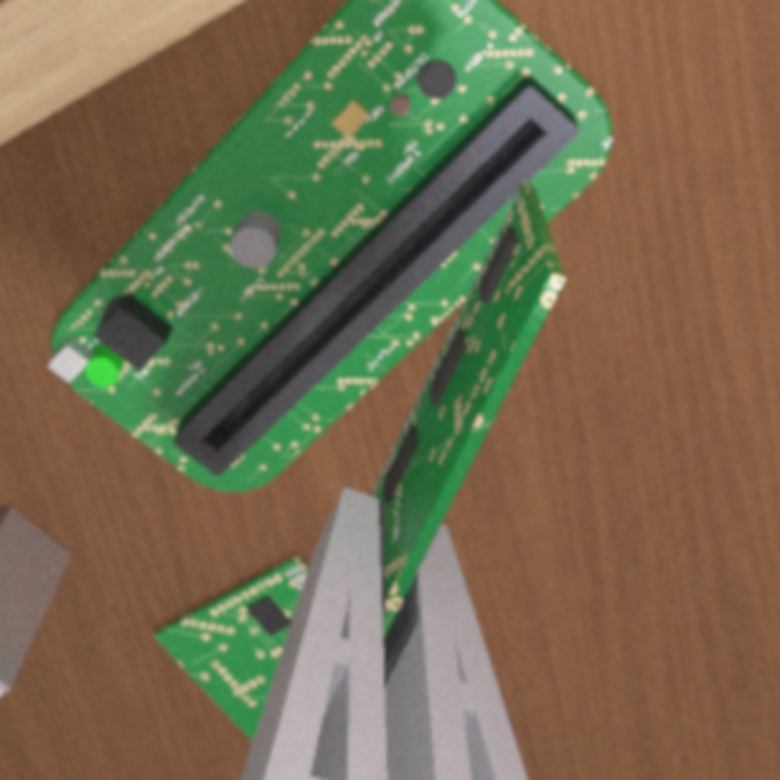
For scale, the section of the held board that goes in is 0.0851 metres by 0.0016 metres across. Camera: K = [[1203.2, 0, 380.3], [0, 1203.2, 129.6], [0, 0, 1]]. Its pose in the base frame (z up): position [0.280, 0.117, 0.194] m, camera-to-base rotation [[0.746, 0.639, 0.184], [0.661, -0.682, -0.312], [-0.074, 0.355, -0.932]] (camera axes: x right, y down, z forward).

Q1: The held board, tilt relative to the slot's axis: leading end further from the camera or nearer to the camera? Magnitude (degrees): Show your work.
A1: Leading end at [392, 462]
20 mm back along its center line: [386, 542]
If it were straight, that would be at [381, 566]
The difference has a component of 22.4 px nearer to the camera
At about 6.83 px/mm, that's 22.4 / 6.83 = 3.3 mm
Its tail end leans asin(3.3 / 20) = 9° that way, so its leading end points further from the camera
So: 9° further
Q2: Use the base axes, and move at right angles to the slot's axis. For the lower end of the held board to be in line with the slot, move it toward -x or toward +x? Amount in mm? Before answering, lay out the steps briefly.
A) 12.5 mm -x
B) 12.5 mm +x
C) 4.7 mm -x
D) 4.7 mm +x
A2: Move to the right ≈ -8.0 mm, along [0.83, 0.56, 0.00]
Move further from the camera ≈ 3.4 mm, along [0.56, -0.83, 0.00]
x: -8.0 × 0.83 + 3.4 × 0.56 = -4.7 mm
So: C
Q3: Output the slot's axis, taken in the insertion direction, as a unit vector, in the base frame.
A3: [0.00, 0.00, -1.00]
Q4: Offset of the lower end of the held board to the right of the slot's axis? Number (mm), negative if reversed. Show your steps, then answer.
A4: Leading end at [392, 462], slot at [362, 297]
Gap along the axis ≈ 49.5 mm
Pushed straight in, it lands at [410, 286]
Its miss has a component of 46.3 px to the right
Scale that way ≈ 5.79 px/mm
Offset = 46.3 / 5.79 = 8.0 mm
So: +8.0
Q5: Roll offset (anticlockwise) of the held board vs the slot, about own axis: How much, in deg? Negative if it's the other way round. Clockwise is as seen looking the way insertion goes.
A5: +18
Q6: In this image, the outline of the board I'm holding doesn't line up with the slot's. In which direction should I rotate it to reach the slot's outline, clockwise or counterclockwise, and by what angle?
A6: Clockwise, 18°.
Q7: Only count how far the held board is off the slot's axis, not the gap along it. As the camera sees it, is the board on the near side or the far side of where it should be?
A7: the near side
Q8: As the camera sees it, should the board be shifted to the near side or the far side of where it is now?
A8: the far side
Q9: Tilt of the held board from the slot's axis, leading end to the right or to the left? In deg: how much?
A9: 0°
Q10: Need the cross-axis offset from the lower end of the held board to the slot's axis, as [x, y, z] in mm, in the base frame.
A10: [-4.7, -7.3, 0.0]
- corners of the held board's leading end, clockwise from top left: [516, 193], [527, 198], [279, 705], [269, 701]
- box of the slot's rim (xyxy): [205, 125, 539, 448]
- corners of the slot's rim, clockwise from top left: [205, 439], [527, 125], [539, 136], [217, 448]
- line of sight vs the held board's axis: 27°
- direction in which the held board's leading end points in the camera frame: [0.04, -0.20, 0.98]
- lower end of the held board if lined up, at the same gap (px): [330, 474]
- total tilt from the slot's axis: 9°
